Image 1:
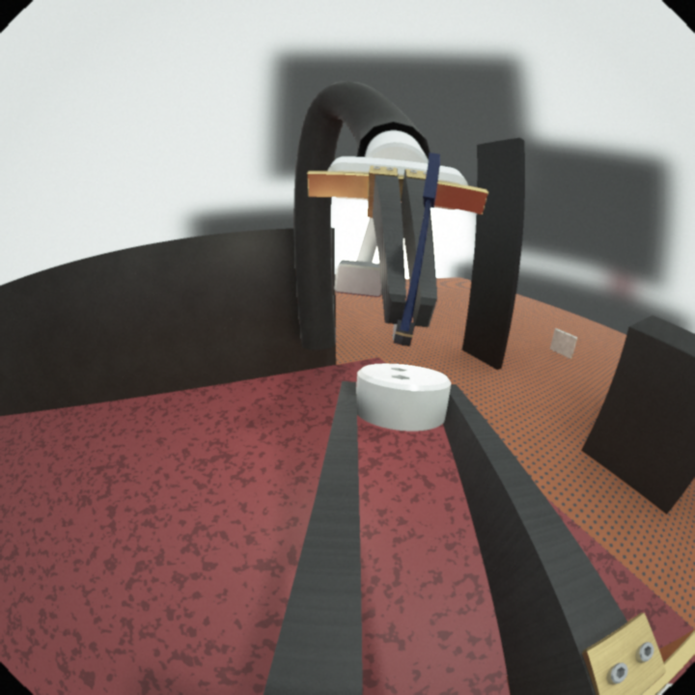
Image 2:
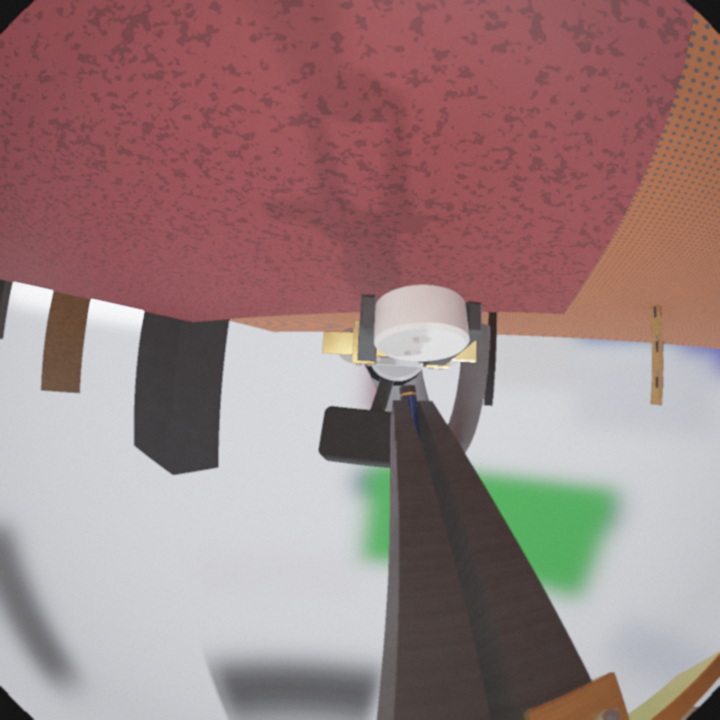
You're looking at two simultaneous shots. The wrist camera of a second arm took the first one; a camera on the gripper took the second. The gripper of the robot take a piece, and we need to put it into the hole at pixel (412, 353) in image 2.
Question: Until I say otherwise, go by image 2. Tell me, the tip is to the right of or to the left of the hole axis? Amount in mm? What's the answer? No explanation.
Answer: left, 2.5 mm
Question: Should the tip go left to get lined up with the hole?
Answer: no
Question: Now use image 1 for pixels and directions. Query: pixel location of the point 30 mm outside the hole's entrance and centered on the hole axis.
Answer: (409, 293)
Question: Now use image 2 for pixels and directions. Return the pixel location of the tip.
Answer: (407, 386)
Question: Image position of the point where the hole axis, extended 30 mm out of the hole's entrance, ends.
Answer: (413, 428)
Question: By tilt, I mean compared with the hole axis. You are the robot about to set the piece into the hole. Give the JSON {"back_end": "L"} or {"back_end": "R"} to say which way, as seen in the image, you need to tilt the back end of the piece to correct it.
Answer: {"back_end": "L"}
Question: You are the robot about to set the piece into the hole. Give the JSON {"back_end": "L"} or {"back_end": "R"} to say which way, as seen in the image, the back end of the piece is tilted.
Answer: {"back_end": "R"}
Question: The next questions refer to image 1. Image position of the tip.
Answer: (401, 344)
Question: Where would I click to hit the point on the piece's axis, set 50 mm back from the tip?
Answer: (428, 203)
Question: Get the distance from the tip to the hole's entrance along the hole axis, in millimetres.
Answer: 12.5 mm
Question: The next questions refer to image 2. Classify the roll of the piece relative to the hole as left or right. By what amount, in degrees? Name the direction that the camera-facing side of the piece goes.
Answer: Can't tell exactly from this view: probably between 11.0° left and 17.0° right. I'd look again from closer, or from another side.
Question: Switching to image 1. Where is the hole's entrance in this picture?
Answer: (401, 377)
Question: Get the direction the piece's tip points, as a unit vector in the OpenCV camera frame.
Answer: [-0.19, 0.97, 0.15]
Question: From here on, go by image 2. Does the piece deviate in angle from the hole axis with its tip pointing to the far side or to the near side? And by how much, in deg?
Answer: near side, 1.2°
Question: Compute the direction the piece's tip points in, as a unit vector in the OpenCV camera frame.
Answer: [-0.08, -0.94, 0.32]
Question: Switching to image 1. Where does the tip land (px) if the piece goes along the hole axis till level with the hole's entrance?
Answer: (398, 380)
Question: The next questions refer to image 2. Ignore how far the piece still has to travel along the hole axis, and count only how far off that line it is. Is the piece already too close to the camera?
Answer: No
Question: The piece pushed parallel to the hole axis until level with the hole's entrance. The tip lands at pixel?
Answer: (406, 357)
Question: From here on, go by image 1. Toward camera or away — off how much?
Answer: 5.1 mm toward the camera.
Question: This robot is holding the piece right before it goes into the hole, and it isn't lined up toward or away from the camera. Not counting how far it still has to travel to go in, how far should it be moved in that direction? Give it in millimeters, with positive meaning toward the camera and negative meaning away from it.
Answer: -5.1 mm
